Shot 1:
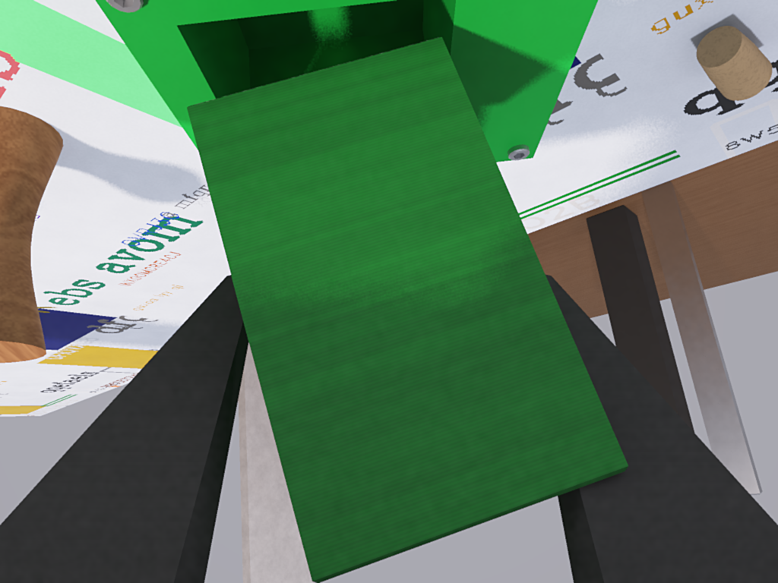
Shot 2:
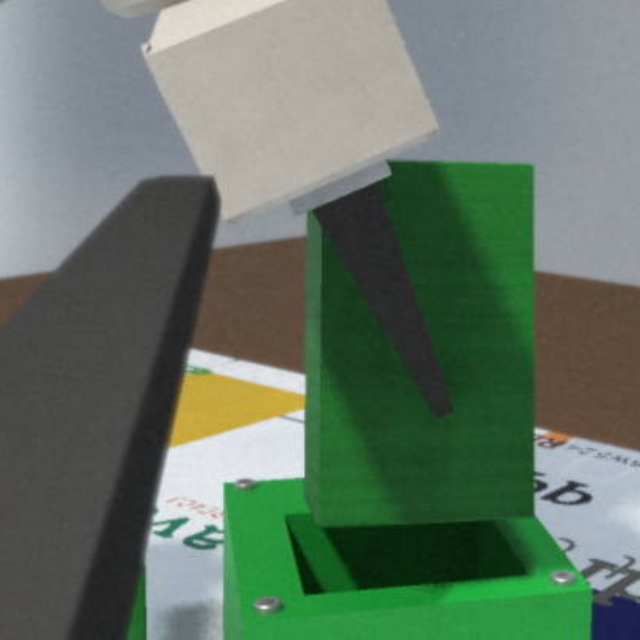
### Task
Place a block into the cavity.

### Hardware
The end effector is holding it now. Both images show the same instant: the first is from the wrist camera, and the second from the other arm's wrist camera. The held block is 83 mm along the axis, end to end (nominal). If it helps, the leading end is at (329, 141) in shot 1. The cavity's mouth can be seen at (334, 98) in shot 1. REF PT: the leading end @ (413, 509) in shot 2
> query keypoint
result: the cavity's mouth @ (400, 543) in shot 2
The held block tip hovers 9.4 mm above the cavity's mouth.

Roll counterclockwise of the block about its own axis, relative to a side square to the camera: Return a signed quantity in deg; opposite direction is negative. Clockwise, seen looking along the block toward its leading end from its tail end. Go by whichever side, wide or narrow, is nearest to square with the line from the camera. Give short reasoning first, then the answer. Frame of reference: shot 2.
Across its leading end, its midline runs from (313, 513) to (509, 504)
Square to the camera, that would run from (313, 511) to (511, 506)
So it's rolled about 8° counterclockwise
So: 8
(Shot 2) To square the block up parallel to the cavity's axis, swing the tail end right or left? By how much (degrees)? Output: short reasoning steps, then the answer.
Leading end at (413, 509)
50 mm back along its center line: (414, 303)
If it were straight, that would be at (417, 307)
The difference has a component of 3.3 px left
At about 4.15 px/mm, that's 3.3 / 4.15 = 0.8 mm
Its tail end leans asin(0.8 / 50) = 1° that way, so its leading end points right
So: right, 1°
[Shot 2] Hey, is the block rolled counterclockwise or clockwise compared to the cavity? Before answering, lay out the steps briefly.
Across its leading end, its midline runs from (313, 513) to (509, 504)
Matched to the cavity, that would run from (313, 514) to (508, 504)
So it's rolled about 2° clockwise
So: clockwise
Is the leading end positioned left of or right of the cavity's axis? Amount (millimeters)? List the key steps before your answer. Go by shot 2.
Leading end at (413, 509), cavity at (400, 543)
Gap along the axis ≈ 9.4 mm
Pushed straight in, it lands at (412, 545)
Its miss has a component of 12.0 px right
Scale that way ≈ 4.11 px/mm
Offset = 12.0 / 4.11 = 2.9 mm
So: right, 2.9 mm
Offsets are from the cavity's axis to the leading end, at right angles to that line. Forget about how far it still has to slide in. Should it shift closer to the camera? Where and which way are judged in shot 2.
No
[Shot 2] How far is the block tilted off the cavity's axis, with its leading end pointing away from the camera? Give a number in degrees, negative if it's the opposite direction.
-12
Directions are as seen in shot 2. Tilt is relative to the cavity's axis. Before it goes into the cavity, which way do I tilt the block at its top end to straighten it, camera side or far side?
Camera side
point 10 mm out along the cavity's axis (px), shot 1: (338, 136)
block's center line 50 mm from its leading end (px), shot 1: (399, 346)
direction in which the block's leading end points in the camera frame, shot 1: [-0.32, -0.91, 0.27]
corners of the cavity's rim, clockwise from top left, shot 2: (283, 514), (479, 500), (529, 575), (304, 595)
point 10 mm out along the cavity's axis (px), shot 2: (401, 504)
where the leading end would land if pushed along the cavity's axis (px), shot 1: (326, 106)
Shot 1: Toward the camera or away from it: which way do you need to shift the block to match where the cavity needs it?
Toward
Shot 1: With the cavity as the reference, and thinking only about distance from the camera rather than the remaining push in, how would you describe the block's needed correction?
Closer to the camera
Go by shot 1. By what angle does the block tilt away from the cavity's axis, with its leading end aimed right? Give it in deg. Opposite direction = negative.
-12
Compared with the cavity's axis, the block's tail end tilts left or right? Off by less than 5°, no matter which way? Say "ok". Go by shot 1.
right
